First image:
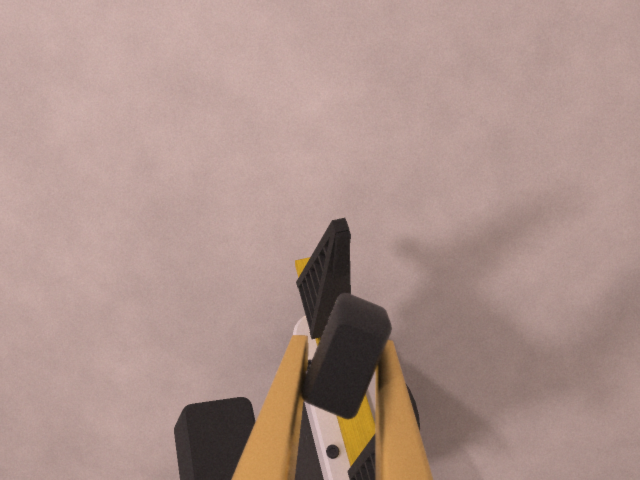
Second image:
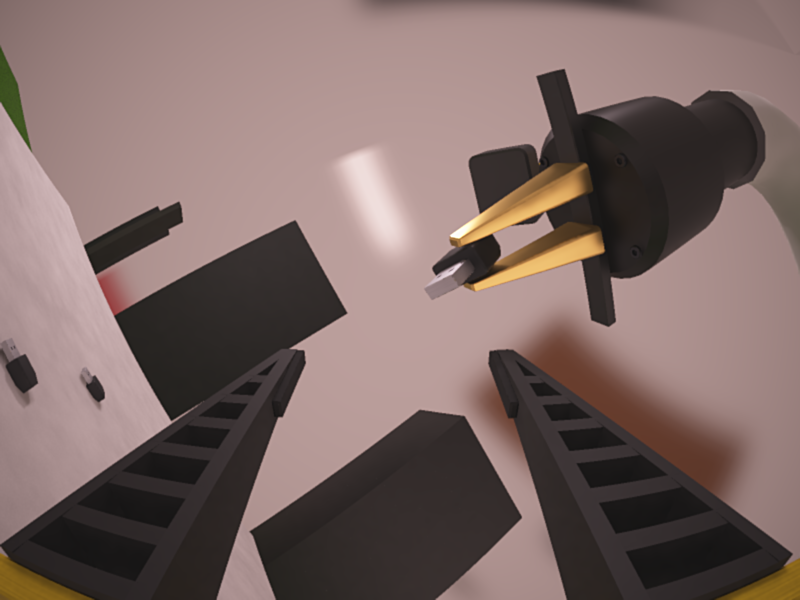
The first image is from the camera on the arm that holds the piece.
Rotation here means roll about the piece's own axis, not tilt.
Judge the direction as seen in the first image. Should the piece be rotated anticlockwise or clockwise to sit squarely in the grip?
Anticlockwise
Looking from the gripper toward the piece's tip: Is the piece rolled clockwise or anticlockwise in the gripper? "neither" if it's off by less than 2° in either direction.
Clockwise
